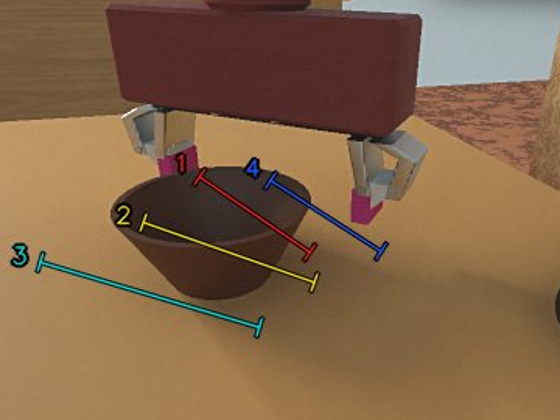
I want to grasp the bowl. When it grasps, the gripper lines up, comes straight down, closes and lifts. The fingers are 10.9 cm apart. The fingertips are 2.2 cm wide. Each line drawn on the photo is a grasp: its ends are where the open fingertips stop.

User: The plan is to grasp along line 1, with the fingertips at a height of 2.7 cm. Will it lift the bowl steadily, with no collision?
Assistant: Yes.
